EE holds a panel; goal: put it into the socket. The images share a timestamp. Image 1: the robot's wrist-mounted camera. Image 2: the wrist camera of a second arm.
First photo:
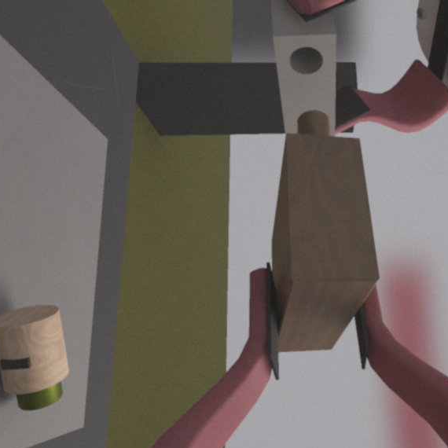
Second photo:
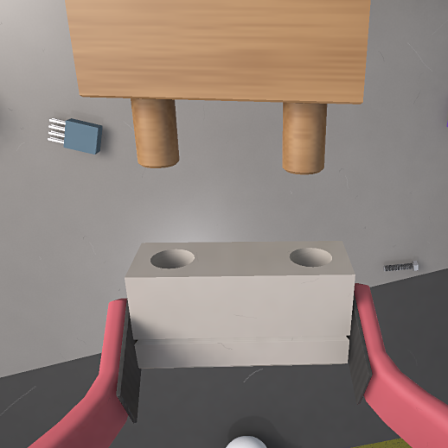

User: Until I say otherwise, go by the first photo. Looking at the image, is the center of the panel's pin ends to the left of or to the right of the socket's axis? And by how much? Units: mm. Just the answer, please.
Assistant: 2 mm left
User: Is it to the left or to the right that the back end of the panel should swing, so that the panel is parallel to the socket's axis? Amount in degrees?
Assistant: 1° right
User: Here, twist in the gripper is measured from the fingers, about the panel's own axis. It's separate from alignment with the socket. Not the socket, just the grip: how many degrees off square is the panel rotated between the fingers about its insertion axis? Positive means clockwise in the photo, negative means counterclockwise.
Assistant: 10°
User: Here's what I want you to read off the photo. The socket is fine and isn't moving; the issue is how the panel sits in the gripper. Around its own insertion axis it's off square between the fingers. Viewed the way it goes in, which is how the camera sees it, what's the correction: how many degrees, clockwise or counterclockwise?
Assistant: 10 degrees counterclockwise
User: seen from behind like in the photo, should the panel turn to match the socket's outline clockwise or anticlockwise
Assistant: anticlockwise
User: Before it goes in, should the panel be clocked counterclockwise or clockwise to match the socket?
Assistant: counterclockwise
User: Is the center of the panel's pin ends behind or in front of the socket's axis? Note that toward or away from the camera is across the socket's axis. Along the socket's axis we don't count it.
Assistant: Behind
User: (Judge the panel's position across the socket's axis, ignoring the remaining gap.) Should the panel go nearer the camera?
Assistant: Yes
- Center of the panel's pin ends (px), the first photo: [305, 156]
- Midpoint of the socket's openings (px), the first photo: [308, 100]
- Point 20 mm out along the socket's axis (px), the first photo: [313, 151]
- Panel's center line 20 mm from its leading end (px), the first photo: [309, 215]
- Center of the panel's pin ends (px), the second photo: [229, 166]
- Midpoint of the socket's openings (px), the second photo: [242, 257]
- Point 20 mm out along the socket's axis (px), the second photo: [239, 168]
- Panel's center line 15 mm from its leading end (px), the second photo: [227, 89]
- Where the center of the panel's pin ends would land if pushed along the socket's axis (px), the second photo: [232, 253]
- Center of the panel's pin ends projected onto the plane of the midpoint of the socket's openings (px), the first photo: [301, 106]
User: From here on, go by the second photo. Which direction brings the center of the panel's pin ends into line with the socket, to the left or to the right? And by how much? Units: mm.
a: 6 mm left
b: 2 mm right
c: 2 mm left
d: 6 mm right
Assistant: b
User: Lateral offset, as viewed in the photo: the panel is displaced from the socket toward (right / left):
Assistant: Left
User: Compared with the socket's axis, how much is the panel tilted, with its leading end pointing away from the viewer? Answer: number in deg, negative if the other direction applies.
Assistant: -1
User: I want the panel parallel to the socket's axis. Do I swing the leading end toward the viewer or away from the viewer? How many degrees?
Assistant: 1° away
